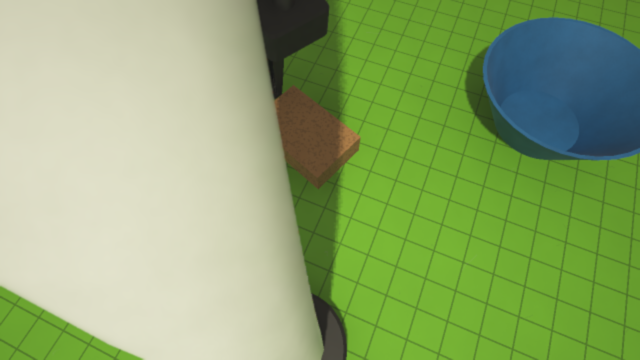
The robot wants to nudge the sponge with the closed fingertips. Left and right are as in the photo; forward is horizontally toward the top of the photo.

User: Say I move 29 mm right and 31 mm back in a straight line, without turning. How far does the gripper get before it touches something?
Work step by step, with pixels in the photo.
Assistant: Path of the gripper's tip: [272, 94] to [298, 117]
Height above the table: 13 mm to 13 mm
After 7 mm, a finger hits the sponge at [286, 91].
Answer: About 7 mm
